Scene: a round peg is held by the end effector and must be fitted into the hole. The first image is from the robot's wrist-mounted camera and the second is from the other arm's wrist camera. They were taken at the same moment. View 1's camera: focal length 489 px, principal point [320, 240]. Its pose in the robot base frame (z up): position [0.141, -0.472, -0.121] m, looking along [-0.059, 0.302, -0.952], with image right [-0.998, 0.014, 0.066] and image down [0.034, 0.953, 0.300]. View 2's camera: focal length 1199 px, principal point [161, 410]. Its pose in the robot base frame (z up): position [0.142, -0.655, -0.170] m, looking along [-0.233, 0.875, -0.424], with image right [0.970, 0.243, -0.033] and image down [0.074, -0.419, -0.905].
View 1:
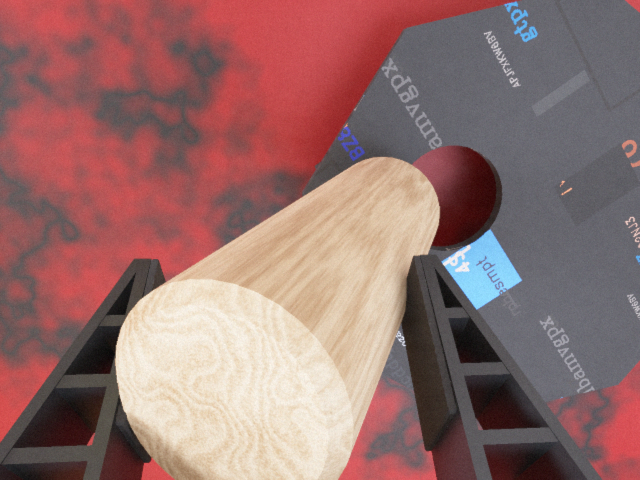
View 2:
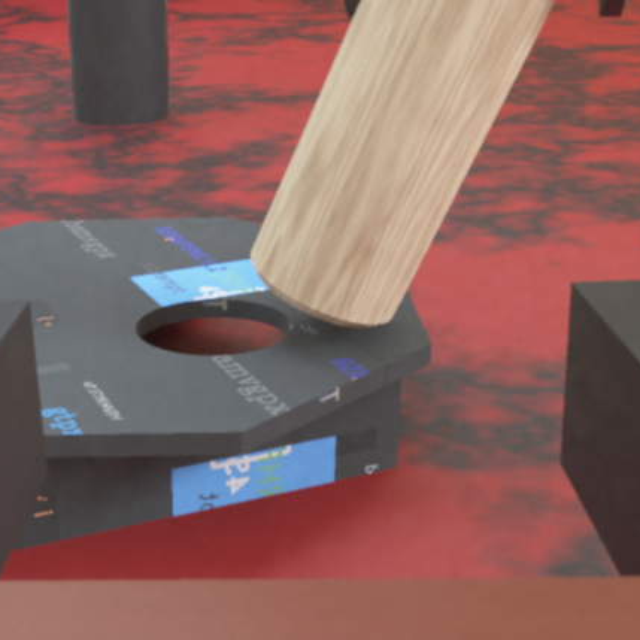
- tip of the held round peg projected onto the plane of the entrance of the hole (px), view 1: [379, 203]
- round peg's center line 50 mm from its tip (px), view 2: [438, 38]
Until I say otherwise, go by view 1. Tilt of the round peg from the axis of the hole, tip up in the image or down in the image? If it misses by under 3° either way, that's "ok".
ok
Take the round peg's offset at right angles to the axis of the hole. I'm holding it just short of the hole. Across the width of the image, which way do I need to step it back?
To the right.
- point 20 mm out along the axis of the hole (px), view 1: [475, 218]
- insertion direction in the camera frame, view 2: [0.03, 0.91, 0.42]
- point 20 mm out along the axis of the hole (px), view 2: [211, 226]
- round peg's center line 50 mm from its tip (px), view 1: [326, 280]
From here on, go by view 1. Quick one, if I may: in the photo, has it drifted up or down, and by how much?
Down, 0.8 mm
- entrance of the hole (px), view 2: [213, 325]
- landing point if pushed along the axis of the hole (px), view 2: [317, 330]
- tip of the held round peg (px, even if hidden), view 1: [384, 210]
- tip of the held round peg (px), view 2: [317, 291]
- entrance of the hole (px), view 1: [449, 199]
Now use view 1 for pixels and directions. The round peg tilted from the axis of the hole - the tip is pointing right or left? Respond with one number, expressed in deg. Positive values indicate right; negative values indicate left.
23
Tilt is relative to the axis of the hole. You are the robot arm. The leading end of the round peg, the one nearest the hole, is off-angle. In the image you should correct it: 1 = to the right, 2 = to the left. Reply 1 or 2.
2
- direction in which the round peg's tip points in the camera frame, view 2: [-0.35, 0.81, 0.47]
